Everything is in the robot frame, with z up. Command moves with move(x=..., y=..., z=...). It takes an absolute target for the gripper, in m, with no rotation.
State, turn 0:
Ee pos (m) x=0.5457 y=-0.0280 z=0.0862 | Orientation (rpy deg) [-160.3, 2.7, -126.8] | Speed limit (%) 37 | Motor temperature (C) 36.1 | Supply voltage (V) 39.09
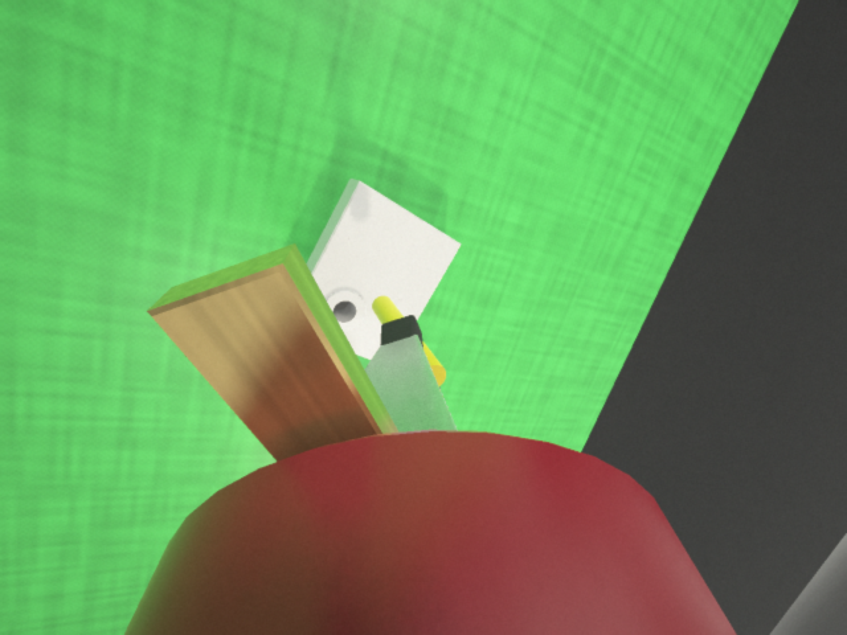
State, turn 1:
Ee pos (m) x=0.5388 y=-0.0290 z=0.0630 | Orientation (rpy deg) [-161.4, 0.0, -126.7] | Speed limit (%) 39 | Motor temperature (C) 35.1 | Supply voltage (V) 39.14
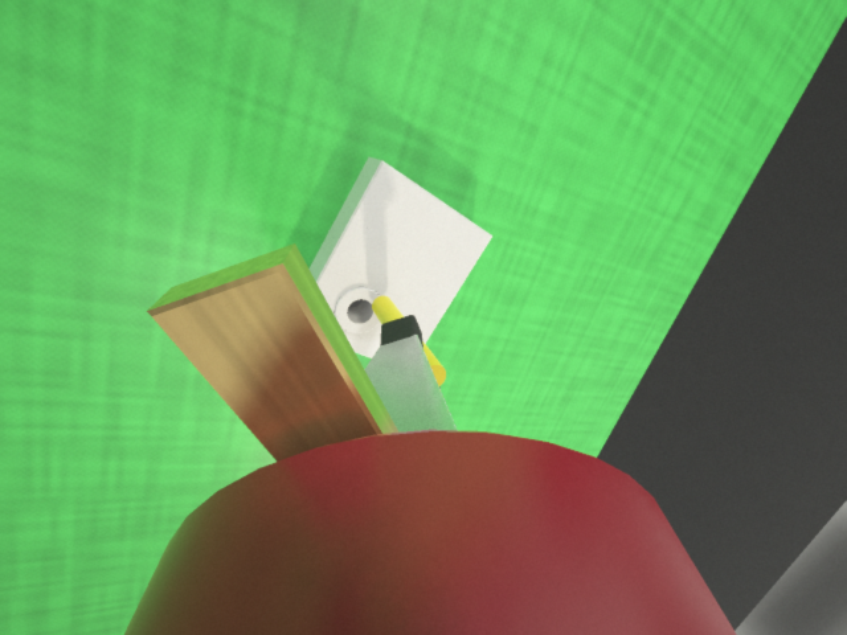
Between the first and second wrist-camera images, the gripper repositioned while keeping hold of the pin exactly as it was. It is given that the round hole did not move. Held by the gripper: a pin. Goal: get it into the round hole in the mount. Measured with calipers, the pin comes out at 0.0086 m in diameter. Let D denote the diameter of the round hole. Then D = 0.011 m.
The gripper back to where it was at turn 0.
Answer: move(x=0.5457, y=-0.0280, z=0.0862)

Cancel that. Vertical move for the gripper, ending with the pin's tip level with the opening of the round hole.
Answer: move(x=0.5388, y=-0.0290, z=0.0594)

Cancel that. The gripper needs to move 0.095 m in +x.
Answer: move(x=0.6338, y=-0.0290, z=0.0630)
